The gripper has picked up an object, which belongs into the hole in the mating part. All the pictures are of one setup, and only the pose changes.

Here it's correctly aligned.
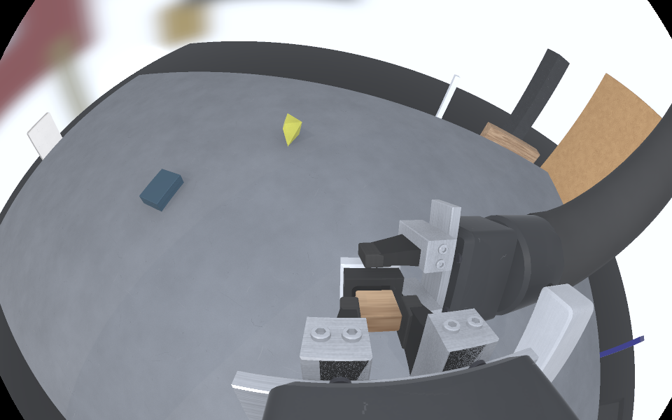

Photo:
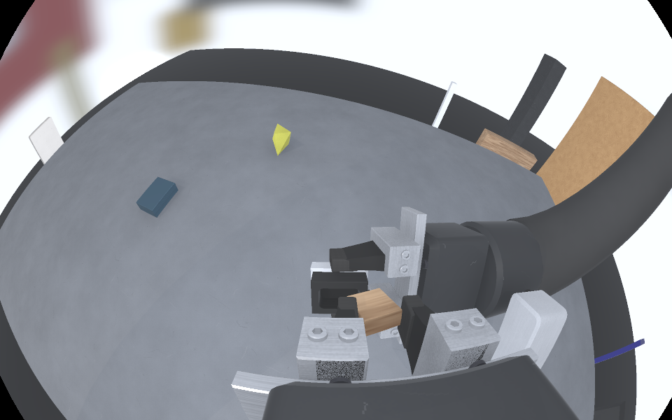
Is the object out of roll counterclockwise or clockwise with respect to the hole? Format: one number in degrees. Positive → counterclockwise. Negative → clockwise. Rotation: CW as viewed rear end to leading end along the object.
+4.7

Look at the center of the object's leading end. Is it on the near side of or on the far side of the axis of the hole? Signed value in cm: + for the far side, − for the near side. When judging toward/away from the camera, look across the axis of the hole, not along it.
-0.34

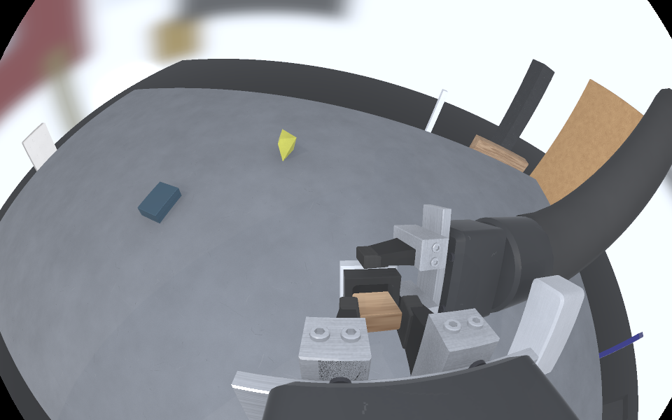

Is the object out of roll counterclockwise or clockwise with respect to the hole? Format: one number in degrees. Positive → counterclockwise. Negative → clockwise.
-0.7

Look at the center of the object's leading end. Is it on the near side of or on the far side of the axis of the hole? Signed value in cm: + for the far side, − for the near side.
-0.16

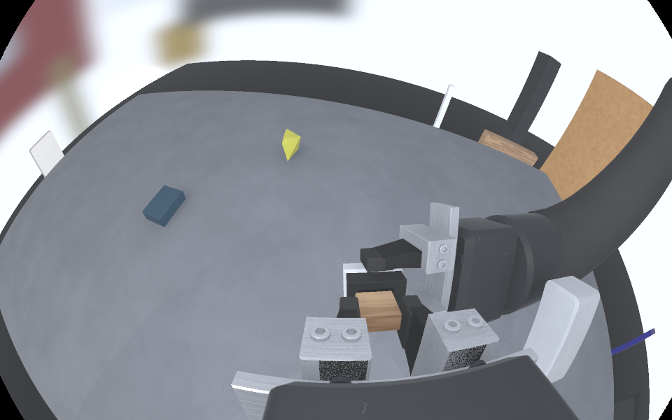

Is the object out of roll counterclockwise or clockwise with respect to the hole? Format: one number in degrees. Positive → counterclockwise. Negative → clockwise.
0.0

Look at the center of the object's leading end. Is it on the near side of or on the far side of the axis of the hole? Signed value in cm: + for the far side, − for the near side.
-0.10

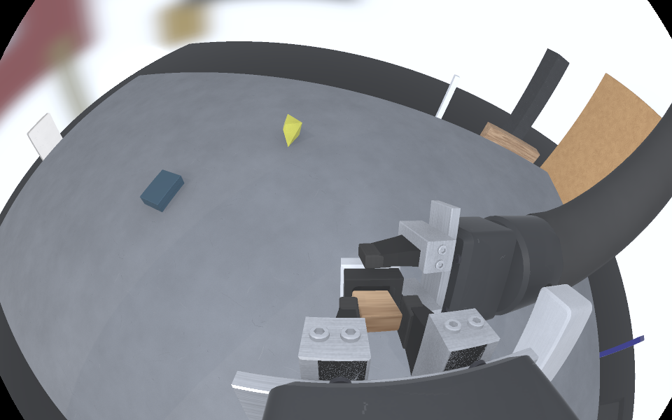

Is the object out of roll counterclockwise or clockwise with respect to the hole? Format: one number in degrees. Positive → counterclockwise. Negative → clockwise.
-4.6

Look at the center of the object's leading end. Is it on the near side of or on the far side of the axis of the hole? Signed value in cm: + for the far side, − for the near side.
-0.12

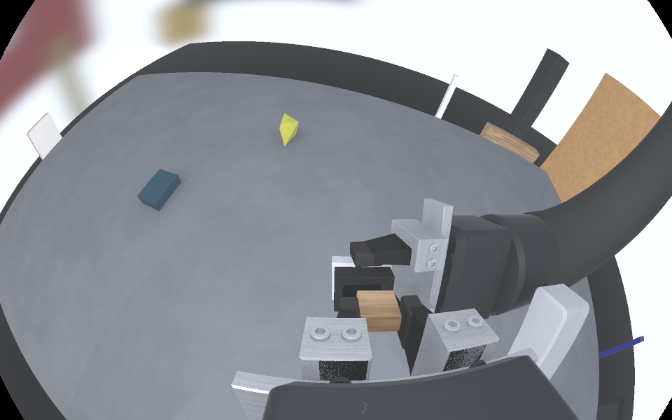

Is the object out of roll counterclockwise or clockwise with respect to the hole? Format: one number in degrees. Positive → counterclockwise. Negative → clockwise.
0.0

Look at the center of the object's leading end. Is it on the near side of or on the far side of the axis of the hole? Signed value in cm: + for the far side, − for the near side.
+0.16

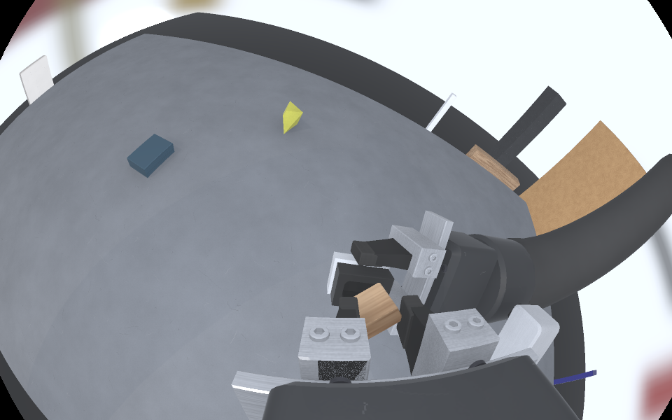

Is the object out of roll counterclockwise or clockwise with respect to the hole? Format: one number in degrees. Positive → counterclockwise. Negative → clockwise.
+38.6

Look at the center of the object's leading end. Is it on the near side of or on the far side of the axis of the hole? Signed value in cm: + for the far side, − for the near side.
-0.23

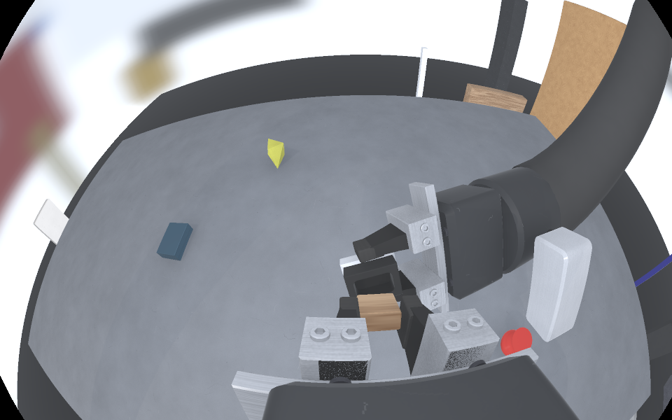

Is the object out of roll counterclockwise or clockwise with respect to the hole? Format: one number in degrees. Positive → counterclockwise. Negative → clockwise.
-12.7

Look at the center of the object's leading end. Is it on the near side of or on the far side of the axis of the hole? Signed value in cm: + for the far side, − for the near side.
+0.07
